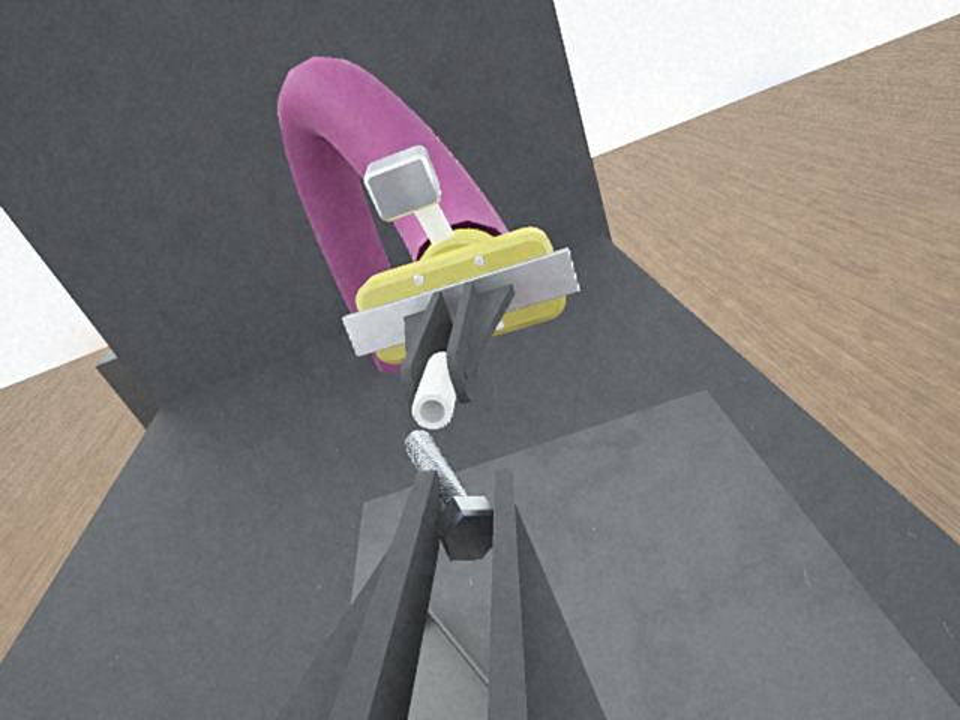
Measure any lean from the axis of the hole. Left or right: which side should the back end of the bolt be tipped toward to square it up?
Left

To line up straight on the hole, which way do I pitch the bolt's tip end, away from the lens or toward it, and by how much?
Toward the lens, 7°

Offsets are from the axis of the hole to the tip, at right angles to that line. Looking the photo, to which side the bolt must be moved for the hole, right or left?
Right

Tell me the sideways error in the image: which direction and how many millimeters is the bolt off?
Left, 2 mm
